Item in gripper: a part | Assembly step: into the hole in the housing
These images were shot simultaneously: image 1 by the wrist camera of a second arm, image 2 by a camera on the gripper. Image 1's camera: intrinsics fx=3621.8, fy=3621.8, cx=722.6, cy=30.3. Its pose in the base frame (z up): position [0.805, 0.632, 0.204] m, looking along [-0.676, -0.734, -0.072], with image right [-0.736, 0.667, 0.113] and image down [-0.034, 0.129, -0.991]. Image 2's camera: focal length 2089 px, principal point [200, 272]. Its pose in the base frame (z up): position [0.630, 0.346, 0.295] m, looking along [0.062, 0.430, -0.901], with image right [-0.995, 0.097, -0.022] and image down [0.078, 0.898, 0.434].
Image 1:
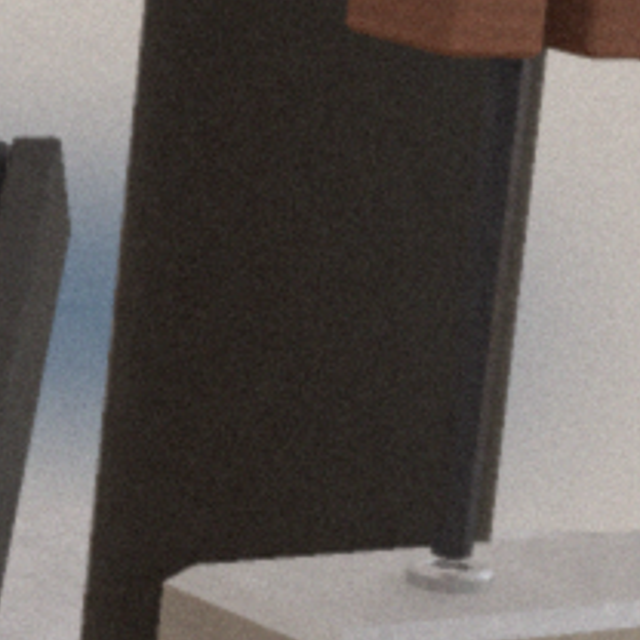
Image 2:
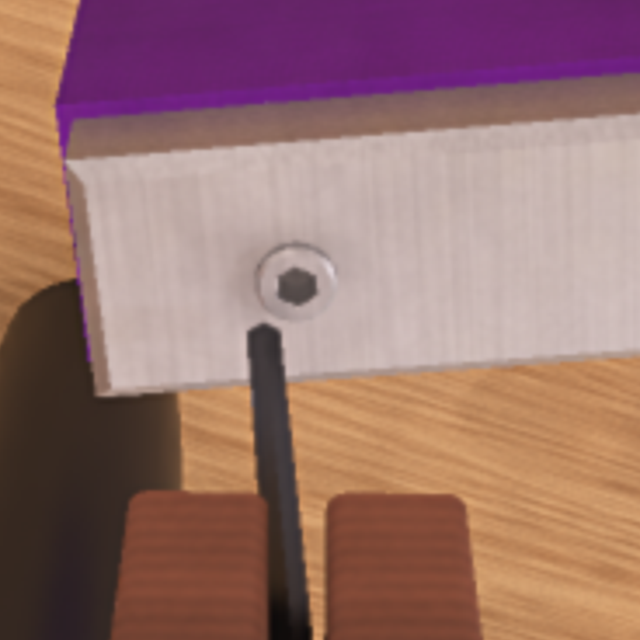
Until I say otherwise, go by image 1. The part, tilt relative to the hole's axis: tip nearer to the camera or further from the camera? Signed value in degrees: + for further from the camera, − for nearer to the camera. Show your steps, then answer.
If it were straight, the part would be seen about 77° from end-on
It's seen about 80° from end-on
Its rear end leans 80 - 77 = 3° further from the camera, so its tip points nearer to the camera
Final answer: -3
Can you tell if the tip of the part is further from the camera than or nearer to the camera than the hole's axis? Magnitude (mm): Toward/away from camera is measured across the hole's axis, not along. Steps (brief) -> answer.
Image 1: tip at [450, 556], hole at [450, 564]
Image 2: tip at [263, 338], hole at [296, 287]
Let g be the gap along the axis, d the offset away from image 1's camera, and s the offset to the right in image 1
s ≈ 0.0 mm
In image 1 it looks 0.6 mm out along the axis: 0.97 g + 0.22 d = 0.6
In image 2 it looks 4.1 mm out along the axis: 0.44 g - 0.72 d + 0.54 s = 4.1
Solving: g = 1.7 mm, d = -4.7 mm
Final answer: 4.7 mm nearer
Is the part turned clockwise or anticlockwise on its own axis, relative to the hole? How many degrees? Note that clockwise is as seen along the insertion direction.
5° clockwise
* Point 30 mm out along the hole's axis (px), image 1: [493, 174]
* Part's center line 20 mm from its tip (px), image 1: [483, 291]
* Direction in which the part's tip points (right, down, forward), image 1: [-0.12, 0.99, 0.03]
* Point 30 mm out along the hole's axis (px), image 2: [304, 479]
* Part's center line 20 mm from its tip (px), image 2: [274, 457]
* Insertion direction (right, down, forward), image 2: [0.02, -0.43, 0.90]
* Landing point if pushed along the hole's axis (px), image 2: [263, 329]
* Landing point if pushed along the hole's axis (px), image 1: [448, 578]
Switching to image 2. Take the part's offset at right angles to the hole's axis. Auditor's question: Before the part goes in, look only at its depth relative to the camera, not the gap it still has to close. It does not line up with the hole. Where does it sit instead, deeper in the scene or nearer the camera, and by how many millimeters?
Deeper in the scene, 3.8 mm
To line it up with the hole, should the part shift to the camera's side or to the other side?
the camera's side
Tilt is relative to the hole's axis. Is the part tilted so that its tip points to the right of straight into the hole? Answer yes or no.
no
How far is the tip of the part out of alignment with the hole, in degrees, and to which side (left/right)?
2 degrees, left
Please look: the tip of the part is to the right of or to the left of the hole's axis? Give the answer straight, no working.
Left
